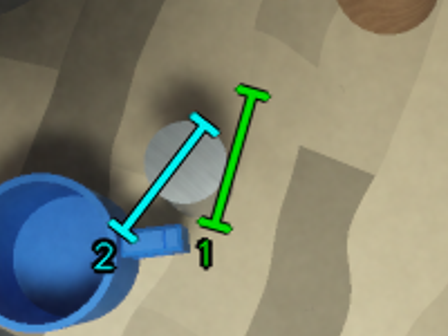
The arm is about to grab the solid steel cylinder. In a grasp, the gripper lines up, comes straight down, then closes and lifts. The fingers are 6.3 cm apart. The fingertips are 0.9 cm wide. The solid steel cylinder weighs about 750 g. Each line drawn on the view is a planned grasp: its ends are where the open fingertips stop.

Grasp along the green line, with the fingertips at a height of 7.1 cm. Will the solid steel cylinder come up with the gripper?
No.
